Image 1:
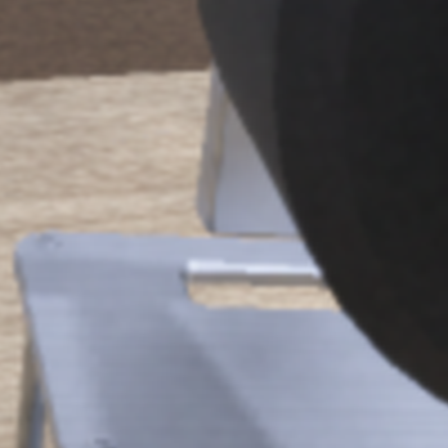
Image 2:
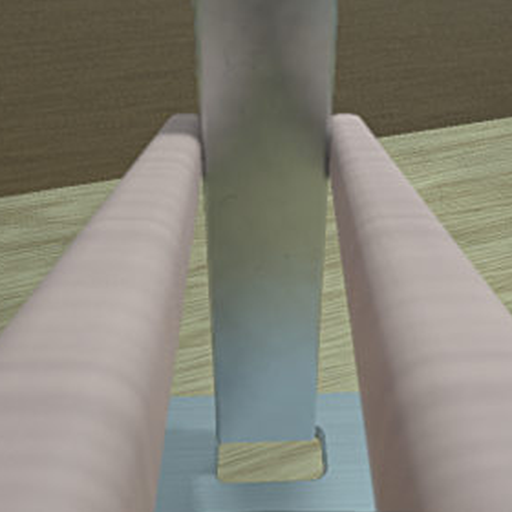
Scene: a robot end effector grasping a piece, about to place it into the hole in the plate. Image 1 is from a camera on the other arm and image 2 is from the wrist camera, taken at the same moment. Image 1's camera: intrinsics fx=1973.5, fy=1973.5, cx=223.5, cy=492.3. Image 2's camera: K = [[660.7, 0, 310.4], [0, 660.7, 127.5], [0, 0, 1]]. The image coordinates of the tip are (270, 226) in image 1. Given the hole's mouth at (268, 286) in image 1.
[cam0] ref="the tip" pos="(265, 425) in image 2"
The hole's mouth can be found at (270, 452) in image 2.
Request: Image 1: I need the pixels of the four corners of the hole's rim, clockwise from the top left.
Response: (181, 264), (337, 269), (357, 308), (196, 303)

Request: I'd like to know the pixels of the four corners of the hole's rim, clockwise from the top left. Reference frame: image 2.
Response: (219, 430), (320, 427), (324, 476), (216, 480)

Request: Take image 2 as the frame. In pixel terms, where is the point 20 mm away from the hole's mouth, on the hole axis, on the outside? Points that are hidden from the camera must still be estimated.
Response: (270, 398)

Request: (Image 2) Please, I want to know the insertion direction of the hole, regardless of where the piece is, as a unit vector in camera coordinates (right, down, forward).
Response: [-0.03, 0.88, 0.47]

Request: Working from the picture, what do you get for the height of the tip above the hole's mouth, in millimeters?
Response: 10.5 mm

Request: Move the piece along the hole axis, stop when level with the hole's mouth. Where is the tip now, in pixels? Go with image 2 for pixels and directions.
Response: (265, 452)

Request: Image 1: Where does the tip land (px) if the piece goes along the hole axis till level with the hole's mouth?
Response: (261, 286)

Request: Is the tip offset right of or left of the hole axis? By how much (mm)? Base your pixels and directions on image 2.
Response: left, 1.2 mm

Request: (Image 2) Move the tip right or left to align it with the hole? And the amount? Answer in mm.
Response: right, 1.2 mm

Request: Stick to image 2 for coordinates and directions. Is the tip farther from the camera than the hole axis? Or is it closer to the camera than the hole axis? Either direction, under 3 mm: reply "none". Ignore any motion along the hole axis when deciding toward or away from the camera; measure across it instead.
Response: none

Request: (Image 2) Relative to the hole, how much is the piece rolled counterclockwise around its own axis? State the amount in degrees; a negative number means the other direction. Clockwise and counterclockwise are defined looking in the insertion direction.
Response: 0
